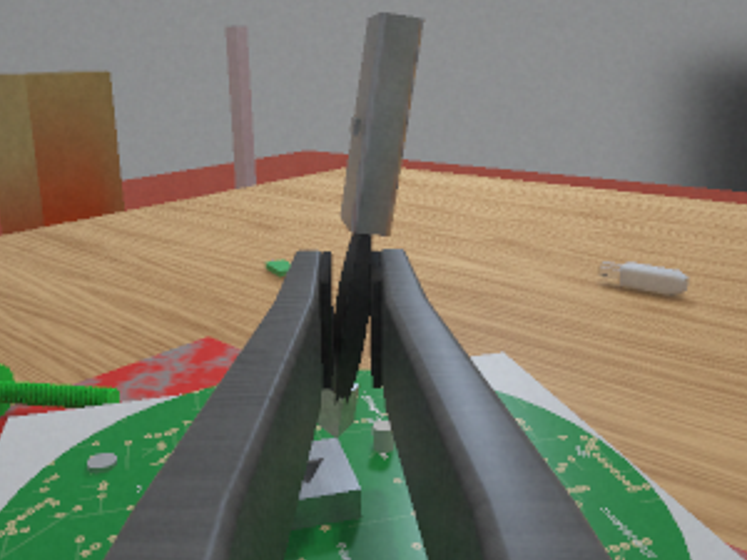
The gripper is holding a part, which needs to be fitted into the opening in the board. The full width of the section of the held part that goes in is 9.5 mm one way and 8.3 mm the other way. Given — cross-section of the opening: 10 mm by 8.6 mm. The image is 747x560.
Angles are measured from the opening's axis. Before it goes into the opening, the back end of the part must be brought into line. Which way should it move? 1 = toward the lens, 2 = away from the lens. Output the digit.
1
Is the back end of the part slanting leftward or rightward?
It slants rightward.
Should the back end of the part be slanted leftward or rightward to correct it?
It should be slanted leftward.
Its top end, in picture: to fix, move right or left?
left
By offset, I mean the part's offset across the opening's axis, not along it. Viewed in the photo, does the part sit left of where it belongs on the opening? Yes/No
No
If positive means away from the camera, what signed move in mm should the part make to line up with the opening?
+6 mm
